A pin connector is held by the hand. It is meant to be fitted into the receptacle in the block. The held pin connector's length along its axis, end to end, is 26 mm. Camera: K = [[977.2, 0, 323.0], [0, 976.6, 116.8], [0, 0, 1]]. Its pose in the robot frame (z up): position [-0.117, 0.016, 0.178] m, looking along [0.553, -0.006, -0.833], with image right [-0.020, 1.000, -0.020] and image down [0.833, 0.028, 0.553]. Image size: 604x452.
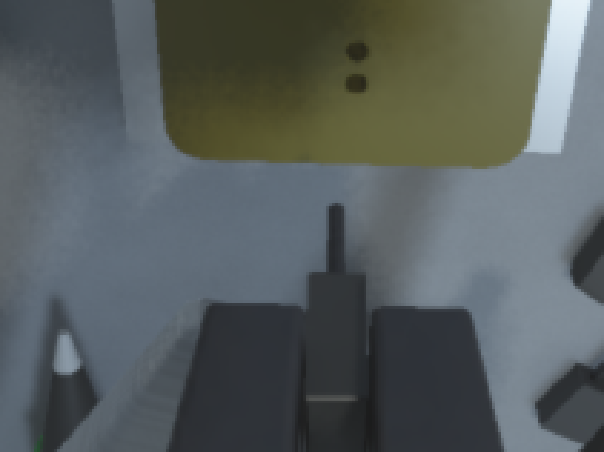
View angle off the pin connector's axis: 50.1°
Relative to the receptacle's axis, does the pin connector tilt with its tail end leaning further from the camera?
Yes
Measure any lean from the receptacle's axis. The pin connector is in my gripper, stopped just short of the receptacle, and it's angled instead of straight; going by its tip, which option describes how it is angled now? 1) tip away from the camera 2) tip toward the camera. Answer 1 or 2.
2
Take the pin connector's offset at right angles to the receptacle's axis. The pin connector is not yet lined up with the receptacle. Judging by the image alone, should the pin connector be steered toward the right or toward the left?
Toward the right
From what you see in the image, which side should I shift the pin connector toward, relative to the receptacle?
The right
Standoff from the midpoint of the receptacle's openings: 0.0263 m
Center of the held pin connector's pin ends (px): (335, 223)
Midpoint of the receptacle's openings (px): (356, 69)
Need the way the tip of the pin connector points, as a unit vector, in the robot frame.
[-0.18, -0.02, -0.98]
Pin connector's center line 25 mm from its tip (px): (336, 419)
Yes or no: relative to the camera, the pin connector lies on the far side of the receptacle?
Yes
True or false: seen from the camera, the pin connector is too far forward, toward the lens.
False
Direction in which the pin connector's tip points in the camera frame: [0.01, -0.69, 0.72]
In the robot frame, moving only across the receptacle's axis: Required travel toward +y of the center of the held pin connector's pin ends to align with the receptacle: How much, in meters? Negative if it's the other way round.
0.0025
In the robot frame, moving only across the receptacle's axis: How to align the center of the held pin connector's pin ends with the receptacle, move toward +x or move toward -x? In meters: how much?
-x, 0.0054 m
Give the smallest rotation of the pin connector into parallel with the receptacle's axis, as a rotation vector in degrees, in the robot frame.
[1, -10, 0]
